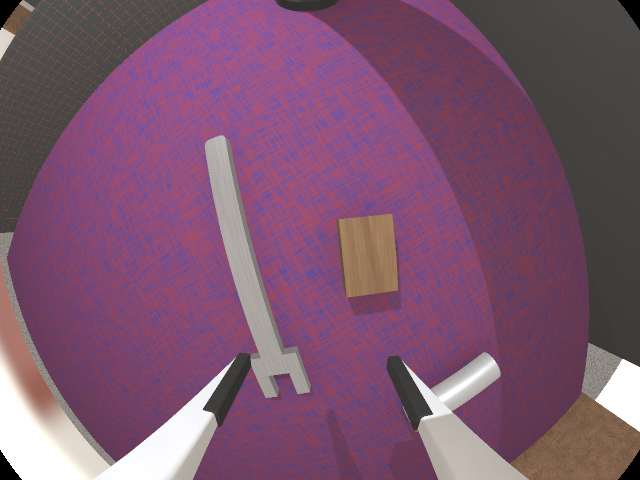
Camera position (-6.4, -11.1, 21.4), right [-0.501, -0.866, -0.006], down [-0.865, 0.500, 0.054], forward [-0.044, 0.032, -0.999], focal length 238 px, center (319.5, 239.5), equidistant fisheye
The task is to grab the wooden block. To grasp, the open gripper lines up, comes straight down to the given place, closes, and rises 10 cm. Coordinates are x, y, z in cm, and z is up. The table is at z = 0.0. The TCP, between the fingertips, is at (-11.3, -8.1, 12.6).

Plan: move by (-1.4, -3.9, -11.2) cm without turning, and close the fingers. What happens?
It's held firmly, and lifts cleanly.

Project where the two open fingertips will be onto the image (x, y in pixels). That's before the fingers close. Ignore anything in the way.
(333, 284) and (398, 284)

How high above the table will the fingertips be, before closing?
1.4 cm
